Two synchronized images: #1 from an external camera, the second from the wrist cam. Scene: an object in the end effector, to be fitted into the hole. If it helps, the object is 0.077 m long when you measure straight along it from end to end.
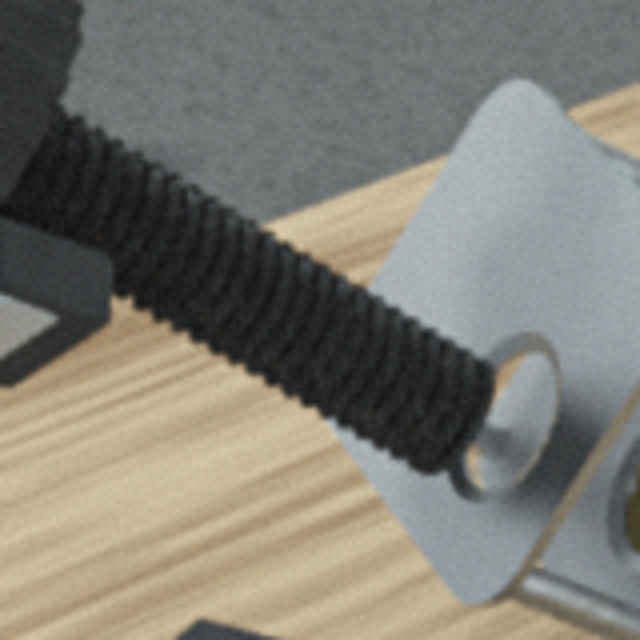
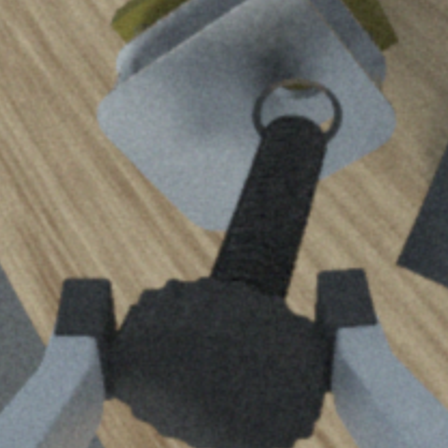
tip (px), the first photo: (458, 420)
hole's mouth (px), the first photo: (502, 417)
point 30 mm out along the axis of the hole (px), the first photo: (294, 325)
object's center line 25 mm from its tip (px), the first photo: (284, 317)
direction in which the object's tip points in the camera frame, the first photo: [0.73, 0.45, 0.51]
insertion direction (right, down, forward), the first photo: [0.70, 0.32, 0.63]
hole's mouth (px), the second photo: (297, 117)
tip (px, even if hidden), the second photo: (295, 139)
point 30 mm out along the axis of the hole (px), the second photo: (296, 195)
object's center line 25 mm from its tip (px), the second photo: (273, 207)
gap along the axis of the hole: 3 mm
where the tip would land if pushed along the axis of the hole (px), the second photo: (295, 132)
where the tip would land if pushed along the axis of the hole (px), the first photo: (478, 429)
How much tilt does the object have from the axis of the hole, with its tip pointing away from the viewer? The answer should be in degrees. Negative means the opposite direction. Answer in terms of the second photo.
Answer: -2
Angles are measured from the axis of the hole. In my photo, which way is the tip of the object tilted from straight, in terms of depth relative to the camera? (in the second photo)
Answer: Toward the camera
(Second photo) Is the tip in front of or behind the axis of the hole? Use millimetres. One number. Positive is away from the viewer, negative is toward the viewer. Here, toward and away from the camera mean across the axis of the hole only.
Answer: 4
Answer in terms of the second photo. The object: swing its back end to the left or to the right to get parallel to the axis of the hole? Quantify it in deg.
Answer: 10 degrees right
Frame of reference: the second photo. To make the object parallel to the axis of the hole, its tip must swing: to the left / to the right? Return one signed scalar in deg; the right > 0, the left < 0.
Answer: -10
